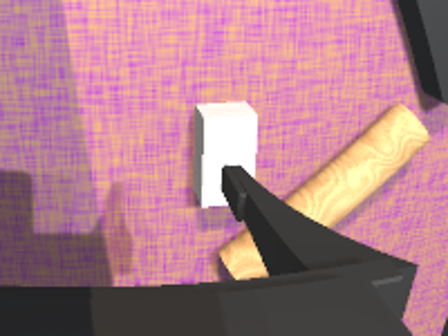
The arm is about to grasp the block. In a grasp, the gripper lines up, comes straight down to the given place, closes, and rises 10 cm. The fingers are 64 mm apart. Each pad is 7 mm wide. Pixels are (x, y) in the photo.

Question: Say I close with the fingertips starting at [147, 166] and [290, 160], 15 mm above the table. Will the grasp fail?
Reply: No
